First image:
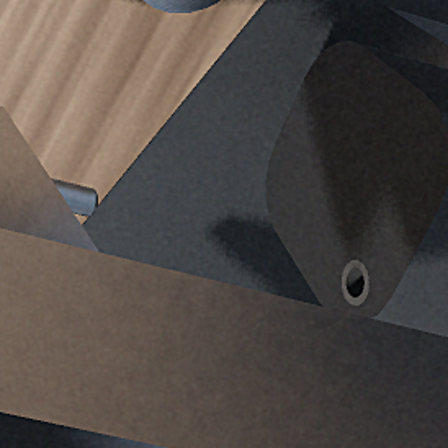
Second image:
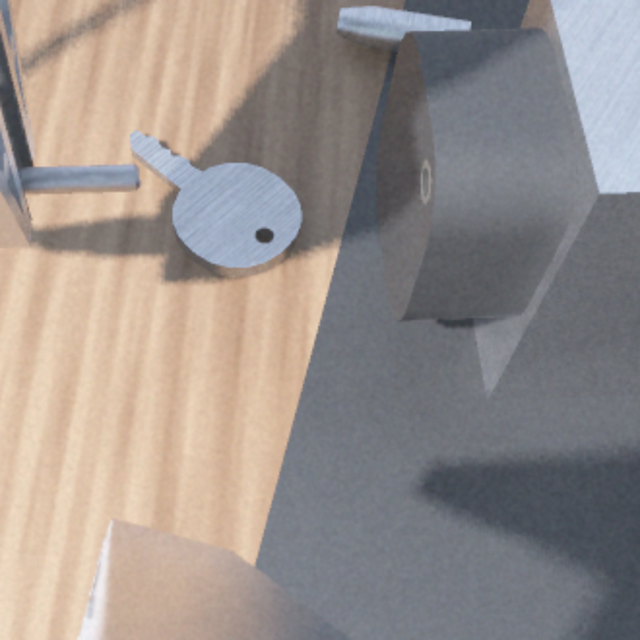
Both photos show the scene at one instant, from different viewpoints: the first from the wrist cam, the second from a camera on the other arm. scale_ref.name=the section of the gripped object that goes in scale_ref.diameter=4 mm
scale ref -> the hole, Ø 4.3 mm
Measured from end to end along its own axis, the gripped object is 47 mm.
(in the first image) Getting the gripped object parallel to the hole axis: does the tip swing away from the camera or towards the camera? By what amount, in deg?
0°
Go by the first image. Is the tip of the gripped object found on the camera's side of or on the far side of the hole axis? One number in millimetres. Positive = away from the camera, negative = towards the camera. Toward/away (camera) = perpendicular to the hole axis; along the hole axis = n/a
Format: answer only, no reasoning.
-1.3
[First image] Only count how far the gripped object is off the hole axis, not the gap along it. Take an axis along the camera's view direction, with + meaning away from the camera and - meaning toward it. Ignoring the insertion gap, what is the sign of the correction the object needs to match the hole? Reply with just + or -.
+
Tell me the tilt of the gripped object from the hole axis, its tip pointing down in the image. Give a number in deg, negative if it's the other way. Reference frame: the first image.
0
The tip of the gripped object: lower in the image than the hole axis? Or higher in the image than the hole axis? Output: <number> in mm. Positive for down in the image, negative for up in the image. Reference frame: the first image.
-2.2
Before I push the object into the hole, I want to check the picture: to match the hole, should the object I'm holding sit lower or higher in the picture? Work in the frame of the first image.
lower
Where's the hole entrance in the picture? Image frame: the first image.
[355, 282]
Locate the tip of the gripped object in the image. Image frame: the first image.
[95, 203]
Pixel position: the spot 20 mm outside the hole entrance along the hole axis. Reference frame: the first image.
[235, 253]
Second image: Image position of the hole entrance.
[426, 182]
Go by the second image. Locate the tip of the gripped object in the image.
[139, 177]
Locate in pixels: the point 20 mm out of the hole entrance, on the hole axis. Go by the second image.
[293, 186]
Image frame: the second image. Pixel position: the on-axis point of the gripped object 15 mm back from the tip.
[39, 180]
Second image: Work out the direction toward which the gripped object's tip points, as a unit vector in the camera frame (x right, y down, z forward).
[1.00, -0.04, 0.03]
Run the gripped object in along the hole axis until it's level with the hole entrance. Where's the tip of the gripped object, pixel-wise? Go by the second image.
[423, 168]
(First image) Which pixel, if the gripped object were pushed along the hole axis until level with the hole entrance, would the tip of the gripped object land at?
[362, 268]
